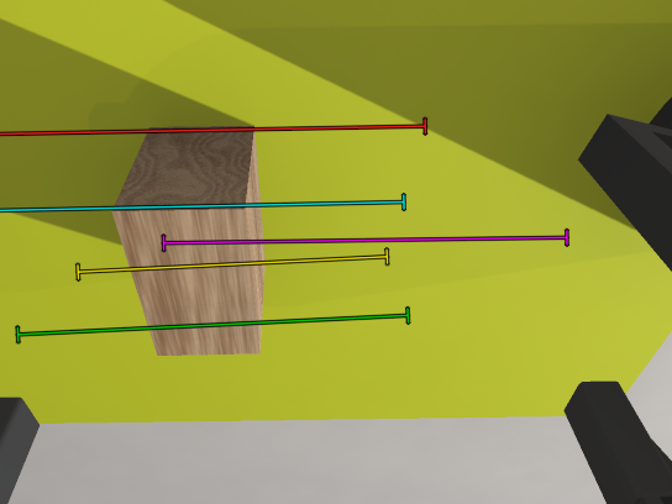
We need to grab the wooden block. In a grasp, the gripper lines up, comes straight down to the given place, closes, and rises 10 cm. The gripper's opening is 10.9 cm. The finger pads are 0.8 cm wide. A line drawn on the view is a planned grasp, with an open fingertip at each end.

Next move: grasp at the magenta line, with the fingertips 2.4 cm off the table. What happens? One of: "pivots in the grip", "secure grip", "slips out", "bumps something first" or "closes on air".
bumps something first
